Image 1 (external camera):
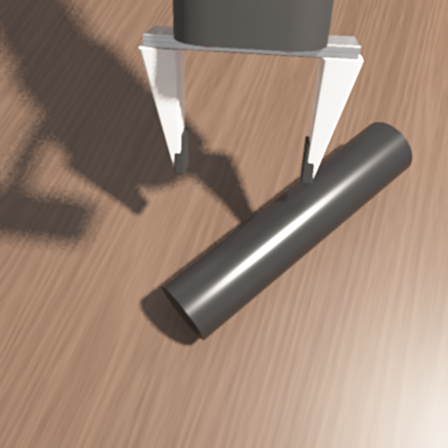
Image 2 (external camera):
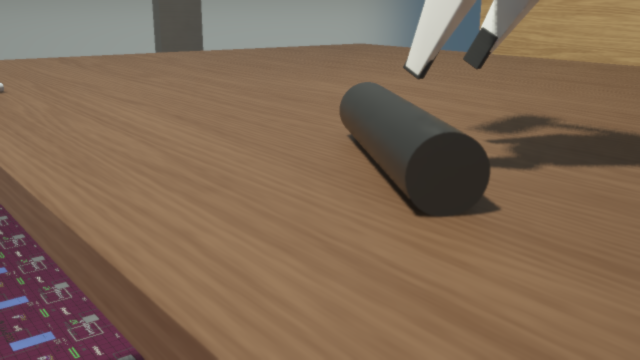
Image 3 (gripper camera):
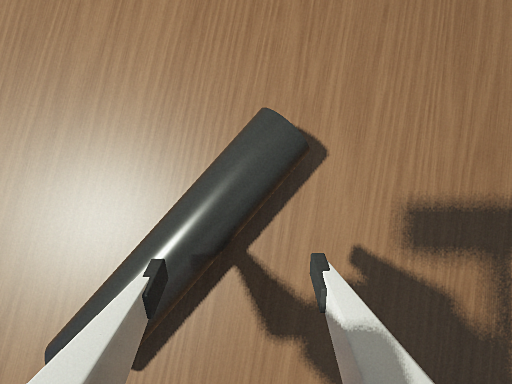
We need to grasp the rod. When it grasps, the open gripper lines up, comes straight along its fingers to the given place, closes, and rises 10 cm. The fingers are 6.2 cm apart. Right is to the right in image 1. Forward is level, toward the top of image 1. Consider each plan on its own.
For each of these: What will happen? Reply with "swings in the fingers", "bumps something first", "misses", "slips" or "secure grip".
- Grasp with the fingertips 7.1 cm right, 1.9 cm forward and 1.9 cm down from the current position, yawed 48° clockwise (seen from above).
slips
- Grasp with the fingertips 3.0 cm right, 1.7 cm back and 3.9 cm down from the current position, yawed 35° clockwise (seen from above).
secure grip
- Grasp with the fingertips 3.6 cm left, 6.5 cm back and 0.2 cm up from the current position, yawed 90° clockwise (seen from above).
misses
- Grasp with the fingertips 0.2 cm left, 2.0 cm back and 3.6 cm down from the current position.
bumps something first
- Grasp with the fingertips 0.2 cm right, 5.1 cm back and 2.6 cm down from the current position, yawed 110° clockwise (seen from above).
bumps something first
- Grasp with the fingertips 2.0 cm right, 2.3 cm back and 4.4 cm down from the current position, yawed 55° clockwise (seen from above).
secure grip
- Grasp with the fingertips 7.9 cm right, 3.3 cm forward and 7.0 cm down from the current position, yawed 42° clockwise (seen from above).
bumps something first
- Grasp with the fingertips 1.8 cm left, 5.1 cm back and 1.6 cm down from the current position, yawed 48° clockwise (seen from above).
slips
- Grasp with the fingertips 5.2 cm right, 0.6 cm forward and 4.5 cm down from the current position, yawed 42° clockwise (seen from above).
secure grip
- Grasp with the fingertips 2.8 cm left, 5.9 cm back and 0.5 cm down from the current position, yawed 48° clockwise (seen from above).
misses
